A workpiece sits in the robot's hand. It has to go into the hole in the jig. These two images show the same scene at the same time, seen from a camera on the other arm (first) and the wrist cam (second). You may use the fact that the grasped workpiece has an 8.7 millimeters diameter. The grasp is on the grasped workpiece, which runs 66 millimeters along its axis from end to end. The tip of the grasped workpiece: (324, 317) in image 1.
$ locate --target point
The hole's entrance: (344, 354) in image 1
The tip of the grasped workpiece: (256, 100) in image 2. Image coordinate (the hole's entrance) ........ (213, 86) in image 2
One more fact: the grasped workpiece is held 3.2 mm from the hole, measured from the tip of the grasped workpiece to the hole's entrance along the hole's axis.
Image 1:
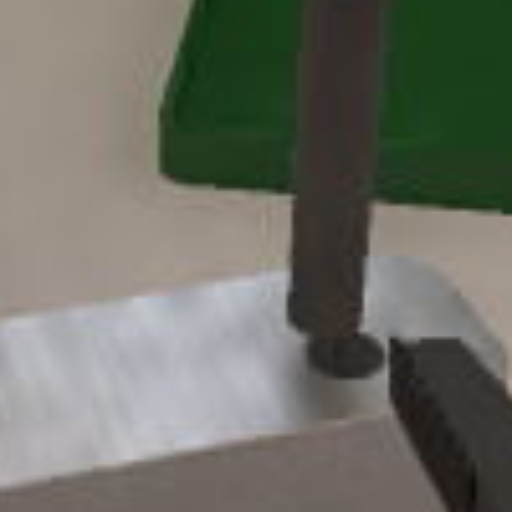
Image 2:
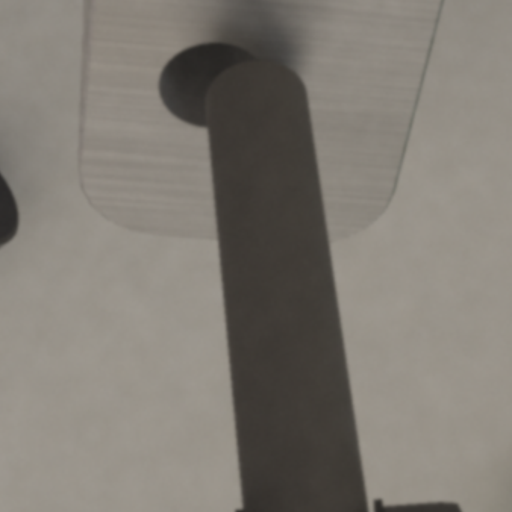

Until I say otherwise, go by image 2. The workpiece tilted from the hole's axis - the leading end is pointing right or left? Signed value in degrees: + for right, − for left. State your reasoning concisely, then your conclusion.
Leading end at (256, 100)
30 mm back along its center line: (288, 365)
If it were straight, that would be at (272, 365)
The difference has a component of 15.5 px right
At about 13.57 px/mm, that's 15.5 / 13.57 = 1.1 mm
Its tail end leans asin(1.1 / 30) = 2° that way, so its leading end points left
Answer: -2
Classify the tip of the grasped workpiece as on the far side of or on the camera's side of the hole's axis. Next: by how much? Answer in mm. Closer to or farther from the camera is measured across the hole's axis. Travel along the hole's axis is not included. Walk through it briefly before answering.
Image 2: leading end at (256, 100), hole at (213, 86)
Image 1: leading end at (324, 317), hole at (344, 354)
Let g be the gap along the axis, d the offset away from image 2's camera, and s the offset to the right in image 2
s ≈ 3.6 mm
In image 2 it looks 1.3 mm out along the axis: 0.64 g + 0.77 d - 0.01 s = 1.3
In image 1 it looks -2.8 mm across the axis (right is positive): 0.8 d - 0.6 s = -2.8
Solving: g = 3.0 mm, d = -0.8 mm
Answer: Camera's side, 0.8 mm
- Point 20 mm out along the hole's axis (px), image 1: (360, 210)
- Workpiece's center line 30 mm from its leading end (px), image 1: (340, 86)
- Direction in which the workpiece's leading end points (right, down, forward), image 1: [0.04, 0.84, 0.54]
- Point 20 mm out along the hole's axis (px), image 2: (219, 250)
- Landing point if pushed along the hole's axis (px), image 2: (255, 76)
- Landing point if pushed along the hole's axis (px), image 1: (322, 338)
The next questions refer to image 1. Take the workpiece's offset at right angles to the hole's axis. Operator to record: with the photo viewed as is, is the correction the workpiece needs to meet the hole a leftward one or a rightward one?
Rightward
